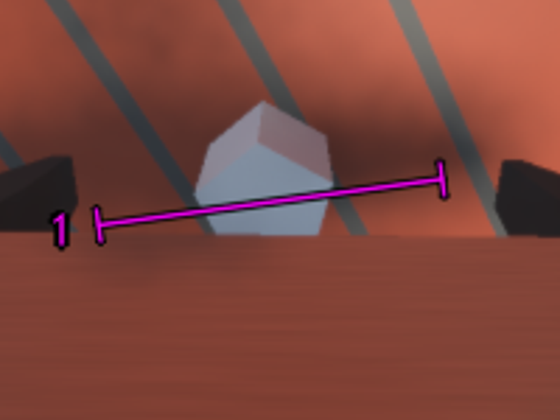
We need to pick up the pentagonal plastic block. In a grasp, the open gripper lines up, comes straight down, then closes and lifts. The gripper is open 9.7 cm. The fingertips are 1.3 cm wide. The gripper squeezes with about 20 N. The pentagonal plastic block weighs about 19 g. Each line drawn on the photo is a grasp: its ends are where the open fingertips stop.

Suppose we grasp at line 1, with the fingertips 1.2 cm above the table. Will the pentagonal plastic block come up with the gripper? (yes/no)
yes
